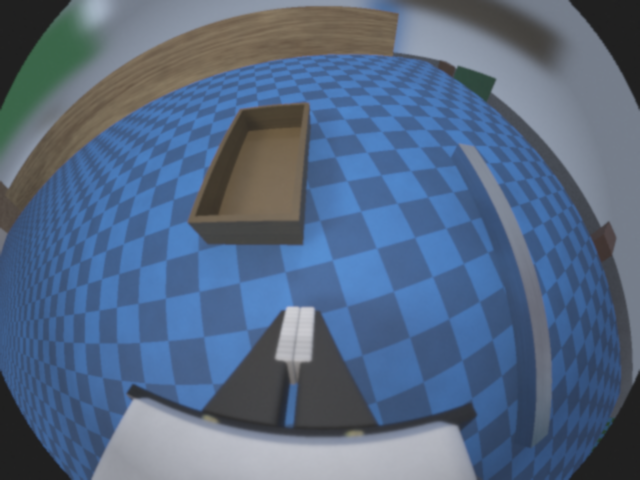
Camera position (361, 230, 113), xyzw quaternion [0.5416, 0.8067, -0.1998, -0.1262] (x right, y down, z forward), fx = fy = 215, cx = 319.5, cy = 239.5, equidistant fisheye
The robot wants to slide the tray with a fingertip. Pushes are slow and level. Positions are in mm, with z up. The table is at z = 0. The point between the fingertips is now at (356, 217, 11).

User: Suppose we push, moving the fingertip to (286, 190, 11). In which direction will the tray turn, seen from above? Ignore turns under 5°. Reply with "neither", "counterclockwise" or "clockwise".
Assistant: counterclockwise
